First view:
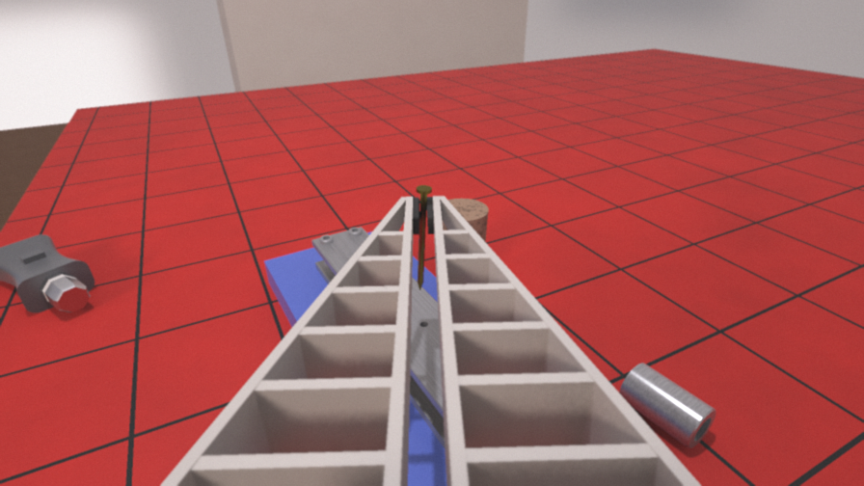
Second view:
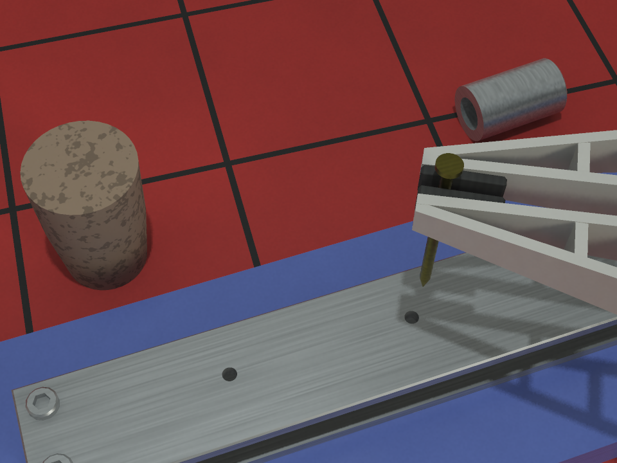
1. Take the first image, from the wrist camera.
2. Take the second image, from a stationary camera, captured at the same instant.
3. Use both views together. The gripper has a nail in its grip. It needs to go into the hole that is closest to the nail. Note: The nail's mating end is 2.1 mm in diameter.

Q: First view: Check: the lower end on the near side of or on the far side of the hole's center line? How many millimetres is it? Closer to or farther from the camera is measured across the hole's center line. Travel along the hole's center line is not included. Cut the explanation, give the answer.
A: near side, 1 mm
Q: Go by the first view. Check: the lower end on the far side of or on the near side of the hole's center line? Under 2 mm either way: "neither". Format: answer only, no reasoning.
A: neither
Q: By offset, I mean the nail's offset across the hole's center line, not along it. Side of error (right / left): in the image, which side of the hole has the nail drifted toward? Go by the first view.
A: Left
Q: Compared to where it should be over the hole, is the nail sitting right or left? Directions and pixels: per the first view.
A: left
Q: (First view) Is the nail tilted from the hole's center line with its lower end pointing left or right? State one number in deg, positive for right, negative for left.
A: -3.4
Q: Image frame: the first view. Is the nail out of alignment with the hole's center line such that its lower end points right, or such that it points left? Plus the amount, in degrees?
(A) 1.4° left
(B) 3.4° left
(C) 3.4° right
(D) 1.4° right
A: B
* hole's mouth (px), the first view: (424,324)
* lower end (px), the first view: (420,290)
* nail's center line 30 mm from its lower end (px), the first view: (423,209)
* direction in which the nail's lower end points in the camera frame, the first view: [-0.05, 0.87, 0.49]
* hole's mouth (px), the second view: (411,317)
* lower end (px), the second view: (423,286)
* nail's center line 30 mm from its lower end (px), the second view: (443,190)
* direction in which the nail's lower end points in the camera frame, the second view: [-0.02, 0.59, 0.81]
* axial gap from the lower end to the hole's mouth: 15 mm
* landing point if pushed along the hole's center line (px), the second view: (414,322)
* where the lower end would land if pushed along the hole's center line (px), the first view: (421,325)
